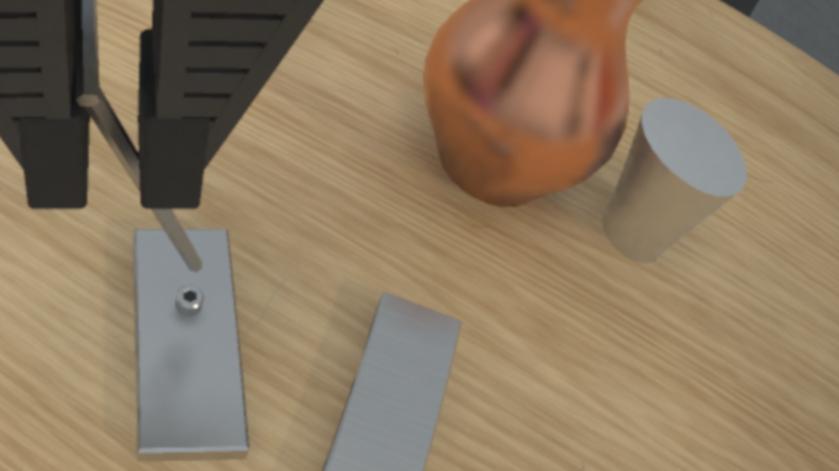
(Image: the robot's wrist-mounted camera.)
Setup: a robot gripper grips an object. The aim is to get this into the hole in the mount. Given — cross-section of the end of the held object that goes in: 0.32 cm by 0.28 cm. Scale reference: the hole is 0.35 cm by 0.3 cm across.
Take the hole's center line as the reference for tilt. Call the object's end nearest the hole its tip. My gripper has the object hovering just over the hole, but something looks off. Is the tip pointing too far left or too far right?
Too far right.
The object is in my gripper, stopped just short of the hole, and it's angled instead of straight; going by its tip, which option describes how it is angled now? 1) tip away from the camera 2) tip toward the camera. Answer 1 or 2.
1
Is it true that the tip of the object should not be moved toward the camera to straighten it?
No
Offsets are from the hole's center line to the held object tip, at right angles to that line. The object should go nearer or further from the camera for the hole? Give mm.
Further, 2.4 mm.
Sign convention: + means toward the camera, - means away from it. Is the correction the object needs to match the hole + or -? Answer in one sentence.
The correction is -.
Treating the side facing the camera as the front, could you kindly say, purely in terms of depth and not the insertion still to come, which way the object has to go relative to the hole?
Toward the back
